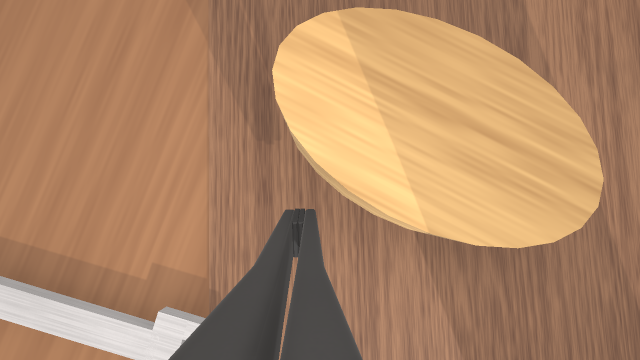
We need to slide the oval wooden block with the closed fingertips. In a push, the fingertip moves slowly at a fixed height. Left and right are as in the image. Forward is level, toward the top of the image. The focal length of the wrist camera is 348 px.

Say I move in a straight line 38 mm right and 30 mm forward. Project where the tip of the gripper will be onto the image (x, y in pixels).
(386, 157)

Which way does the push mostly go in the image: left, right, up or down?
right

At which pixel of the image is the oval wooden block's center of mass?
(420, 135)

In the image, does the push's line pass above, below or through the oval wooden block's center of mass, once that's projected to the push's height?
Through it

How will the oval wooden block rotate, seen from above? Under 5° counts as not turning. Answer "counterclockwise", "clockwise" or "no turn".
no turn
